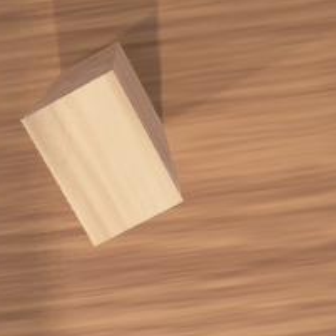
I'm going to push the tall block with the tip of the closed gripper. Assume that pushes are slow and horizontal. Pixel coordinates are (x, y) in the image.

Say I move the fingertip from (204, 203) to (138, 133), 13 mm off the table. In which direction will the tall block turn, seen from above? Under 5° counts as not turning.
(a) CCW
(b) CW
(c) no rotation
c
